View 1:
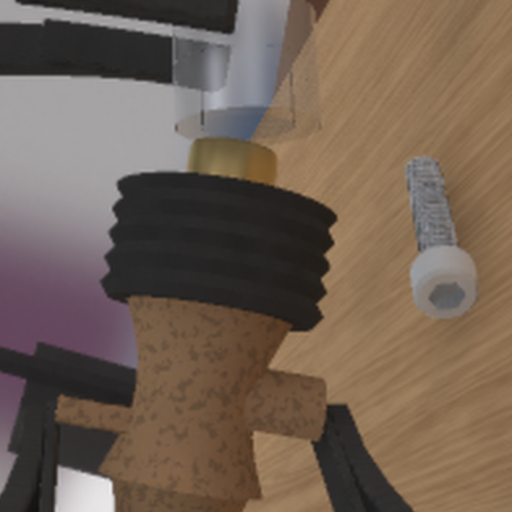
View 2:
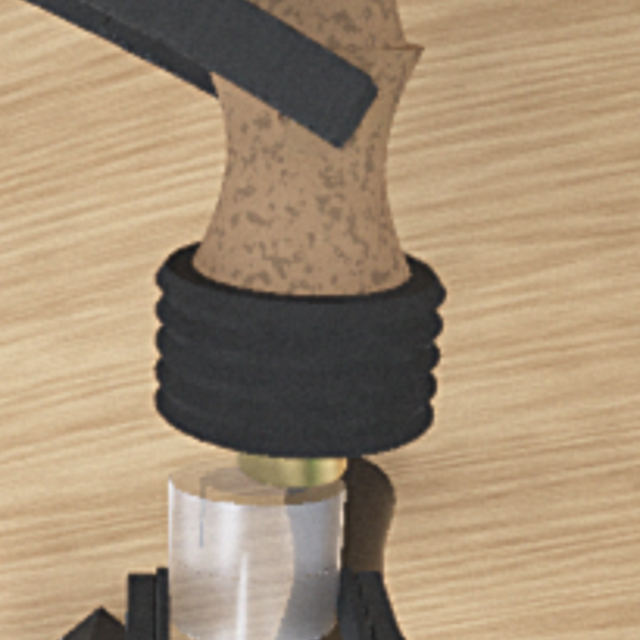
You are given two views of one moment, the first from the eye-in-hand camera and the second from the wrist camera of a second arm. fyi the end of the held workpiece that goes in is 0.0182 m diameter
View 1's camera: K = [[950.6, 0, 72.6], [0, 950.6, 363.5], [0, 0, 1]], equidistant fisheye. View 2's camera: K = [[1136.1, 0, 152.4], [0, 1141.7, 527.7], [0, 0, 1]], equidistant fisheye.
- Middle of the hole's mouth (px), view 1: (248, 127)
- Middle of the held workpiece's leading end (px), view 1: (234, 150)
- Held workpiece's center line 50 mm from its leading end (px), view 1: (195, 395)
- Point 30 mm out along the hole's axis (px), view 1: (252, 277)
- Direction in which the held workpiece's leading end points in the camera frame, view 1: [0.17, -0.99, 0.02]
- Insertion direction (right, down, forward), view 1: [0.00, -1.00, 0.03]
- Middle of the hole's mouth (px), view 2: (257, 480)
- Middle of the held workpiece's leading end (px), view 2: (290, 465)
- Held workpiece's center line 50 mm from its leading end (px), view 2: (306, 158)
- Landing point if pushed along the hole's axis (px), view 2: (289, 485)
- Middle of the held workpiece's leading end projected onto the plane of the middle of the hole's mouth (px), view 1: (234, 134)
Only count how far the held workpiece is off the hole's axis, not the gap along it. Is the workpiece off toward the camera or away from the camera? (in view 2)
toward the camera
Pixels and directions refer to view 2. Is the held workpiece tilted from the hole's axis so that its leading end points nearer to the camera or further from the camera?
Further
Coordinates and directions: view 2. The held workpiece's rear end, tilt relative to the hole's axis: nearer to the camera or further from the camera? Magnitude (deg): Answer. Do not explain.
Nearer, 10°
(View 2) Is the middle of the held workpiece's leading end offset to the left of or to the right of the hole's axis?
Right
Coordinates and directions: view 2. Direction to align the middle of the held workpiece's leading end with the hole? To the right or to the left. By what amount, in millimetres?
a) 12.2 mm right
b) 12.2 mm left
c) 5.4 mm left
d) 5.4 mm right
c
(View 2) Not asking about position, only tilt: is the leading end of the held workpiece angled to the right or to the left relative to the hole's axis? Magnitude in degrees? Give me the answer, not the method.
Left, 1°
